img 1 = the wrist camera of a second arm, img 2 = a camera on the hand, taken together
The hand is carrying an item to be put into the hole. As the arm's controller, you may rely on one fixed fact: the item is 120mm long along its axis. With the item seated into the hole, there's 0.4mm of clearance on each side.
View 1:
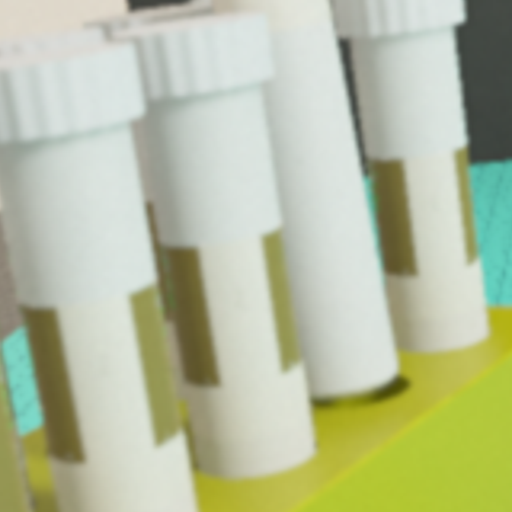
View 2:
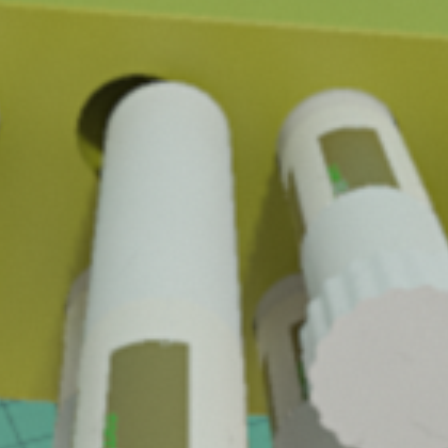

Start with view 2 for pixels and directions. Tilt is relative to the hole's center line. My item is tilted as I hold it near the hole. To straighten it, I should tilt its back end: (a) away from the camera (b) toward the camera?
b

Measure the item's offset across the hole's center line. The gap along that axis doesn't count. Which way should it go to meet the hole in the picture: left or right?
Left
